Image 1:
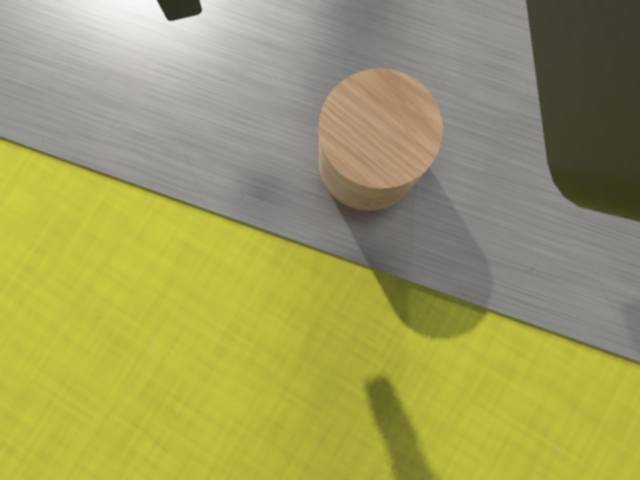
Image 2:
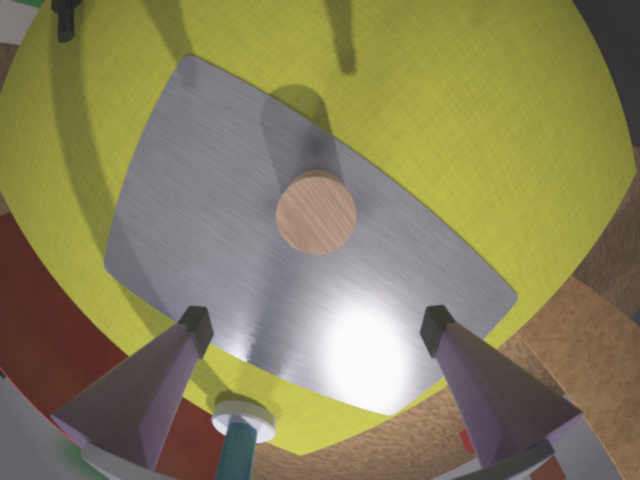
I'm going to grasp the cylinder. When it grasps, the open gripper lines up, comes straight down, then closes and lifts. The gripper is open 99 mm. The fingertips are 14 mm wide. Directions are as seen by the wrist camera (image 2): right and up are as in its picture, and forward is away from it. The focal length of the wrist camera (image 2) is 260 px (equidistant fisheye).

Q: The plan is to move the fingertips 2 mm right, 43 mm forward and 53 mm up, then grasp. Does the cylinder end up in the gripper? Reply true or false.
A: true

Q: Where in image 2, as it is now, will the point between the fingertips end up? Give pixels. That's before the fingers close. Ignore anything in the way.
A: (320, 214)

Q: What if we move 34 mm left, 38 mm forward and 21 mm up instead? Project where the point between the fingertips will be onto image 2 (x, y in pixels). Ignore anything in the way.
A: (259, 269)

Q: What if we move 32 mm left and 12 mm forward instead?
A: (252, 316)
